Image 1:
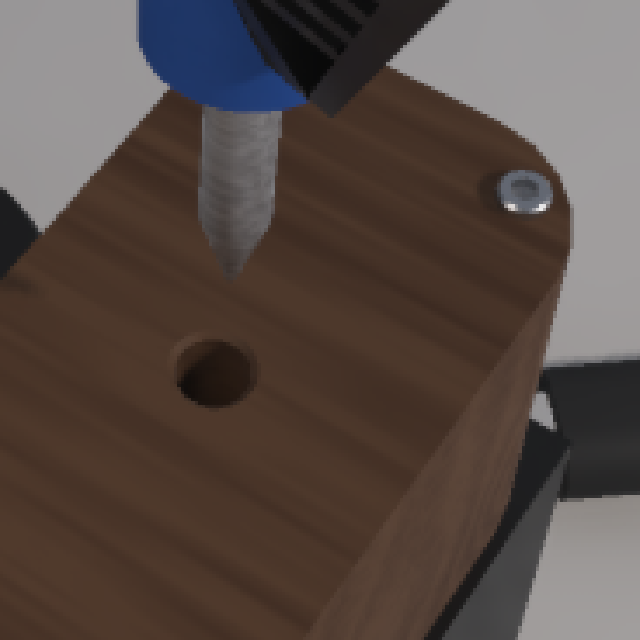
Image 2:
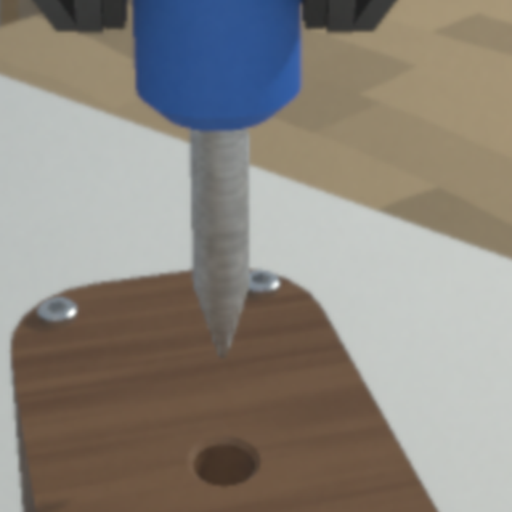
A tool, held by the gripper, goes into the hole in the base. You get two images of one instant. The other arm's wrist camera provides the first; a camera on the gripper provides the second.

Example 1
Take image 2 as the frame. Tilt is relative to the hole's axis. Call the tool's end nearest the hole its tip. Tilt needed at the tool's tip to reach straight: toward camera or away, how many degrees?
Away, 2°
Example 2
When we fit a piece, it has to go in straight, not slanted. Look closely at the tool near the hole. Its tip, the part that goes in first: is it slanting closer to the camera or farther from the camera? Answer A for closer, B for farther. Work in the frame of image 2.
A
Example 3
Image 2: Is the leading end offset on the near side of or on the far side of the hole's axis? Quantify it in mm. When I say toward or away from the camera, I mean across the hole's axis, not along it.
2 mm to the far side
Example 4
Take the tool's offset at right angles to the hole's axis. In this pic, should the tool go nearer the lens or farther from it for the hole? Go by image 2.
Nearer
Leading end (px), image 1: [230, 277]
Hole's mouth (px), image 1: [212, 369]
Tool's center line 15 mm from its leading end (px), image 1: [240, 140]
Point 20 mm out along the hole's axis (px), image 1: [217, 209]
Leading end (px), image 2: [222, 355]
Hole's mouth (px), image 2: [223, 460]
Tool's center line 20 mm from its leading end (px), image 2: [219, 149]
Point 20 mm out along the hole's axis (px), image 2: [224, 271]
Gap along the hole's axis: 10 mm
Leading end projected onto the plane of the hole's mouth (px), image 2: [222, 448]
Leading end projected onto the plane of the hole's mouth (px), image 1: [227, 355]
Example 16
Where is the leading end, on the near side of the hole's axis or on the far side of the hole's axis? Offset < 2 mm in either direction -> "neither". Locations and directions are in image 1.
neither
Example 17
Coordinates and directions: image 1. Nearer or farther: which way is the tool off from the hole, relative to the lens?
Farther
